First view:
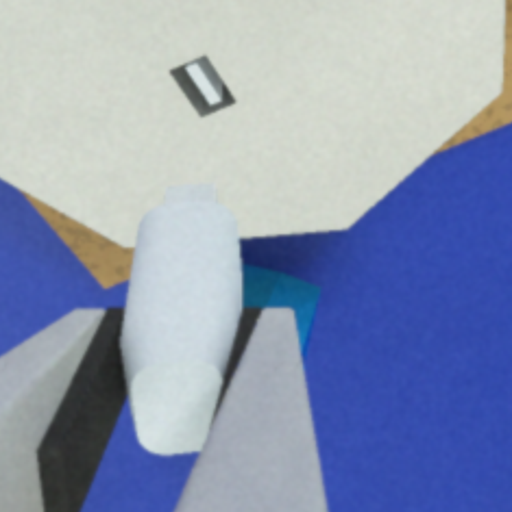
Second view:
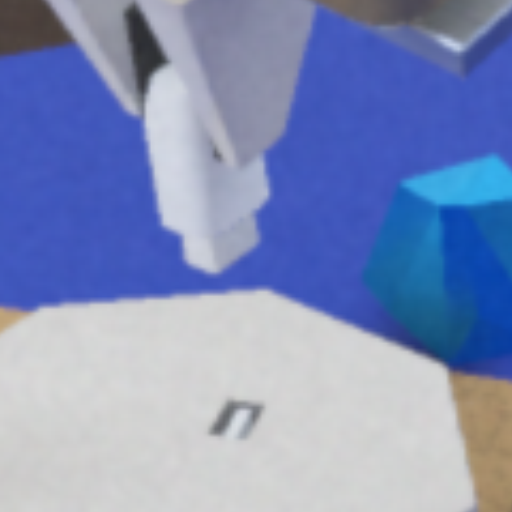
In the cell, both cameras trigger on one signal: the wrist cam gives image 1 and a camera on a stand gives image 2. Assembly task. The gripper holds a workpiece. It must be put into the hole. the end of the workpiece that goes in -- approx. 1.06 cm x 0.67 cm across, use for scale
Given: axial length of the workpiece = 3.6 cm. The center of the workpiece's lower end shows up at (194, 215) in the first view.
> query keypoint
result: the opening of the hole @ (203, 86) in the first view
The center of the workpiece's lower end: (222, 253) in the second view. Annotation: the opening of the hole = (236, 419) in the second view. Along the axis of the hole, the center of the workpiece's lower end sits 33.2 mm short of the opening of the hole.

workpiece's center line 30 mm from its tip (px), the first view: (182, 369)
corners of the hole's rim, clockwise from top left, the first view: (168, 70), (205, 54), (237, 102), (200, 118)
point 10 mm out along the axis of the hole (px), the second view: (234, 370)
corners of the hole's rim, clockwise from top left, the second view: (227, 398), (266, 404), (246, 440), (207, 434)
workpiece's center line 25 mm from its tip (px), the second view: (202, 127)
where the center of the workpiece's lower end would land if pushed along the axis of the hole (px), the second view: (230, 418)
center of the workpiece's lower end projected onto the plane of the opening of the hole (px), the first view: (209, 84)
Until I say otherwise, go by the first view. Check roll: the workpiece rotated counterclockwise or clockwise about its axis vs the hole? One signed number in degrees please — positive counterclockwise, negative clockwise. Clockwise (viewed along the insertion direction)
-24.5
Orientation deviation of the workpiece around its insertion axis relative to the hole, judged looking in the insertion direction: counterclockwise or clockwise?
clockwise
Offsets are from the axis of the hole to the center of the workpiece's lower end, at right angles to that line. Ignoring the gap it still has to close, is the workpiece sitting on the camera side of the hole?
Yes
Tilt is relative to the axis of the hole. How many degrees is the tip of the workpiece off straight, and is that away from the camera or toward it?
5.9°, away from the camera
